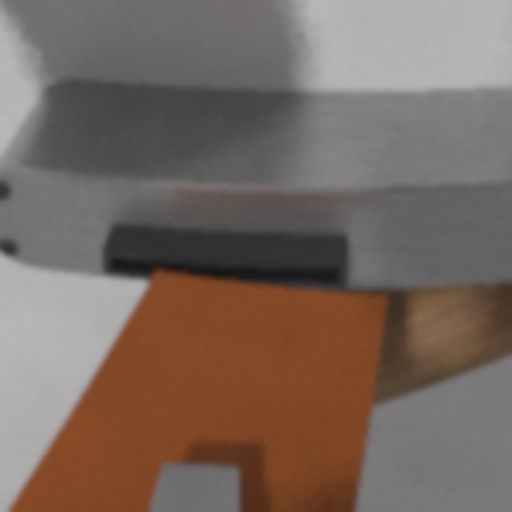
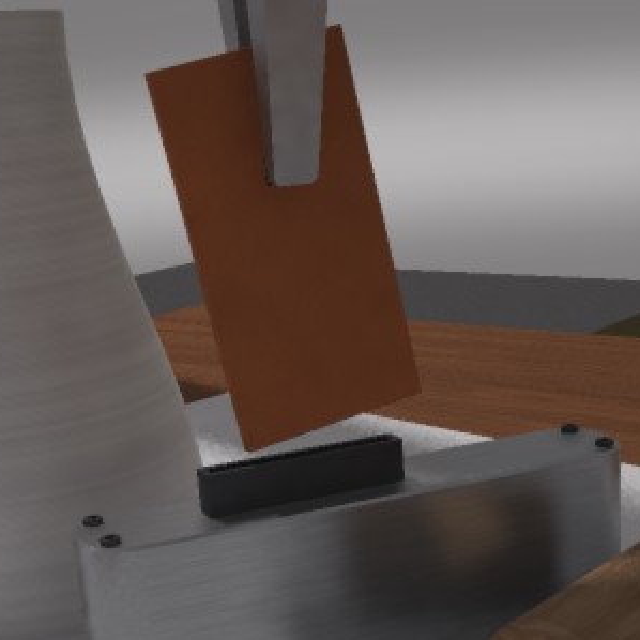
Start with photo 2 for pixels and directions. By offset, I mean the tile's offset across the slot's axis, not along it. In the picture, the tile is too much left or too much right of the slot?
Too much right
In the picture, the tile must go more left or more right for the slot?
More left
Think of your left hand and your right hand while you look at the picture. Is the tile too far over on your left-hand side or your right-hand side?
It's too far over on the right-hand side.
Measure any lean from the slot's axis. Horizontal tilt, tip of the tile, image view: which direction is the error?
Right
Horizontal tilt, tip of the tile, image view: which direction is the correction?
Left
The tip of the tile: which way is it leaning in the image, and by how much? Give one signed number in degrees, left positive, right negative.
-9°
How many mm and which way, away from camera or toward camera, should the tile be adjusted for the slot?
3.3 mm toward the camera.
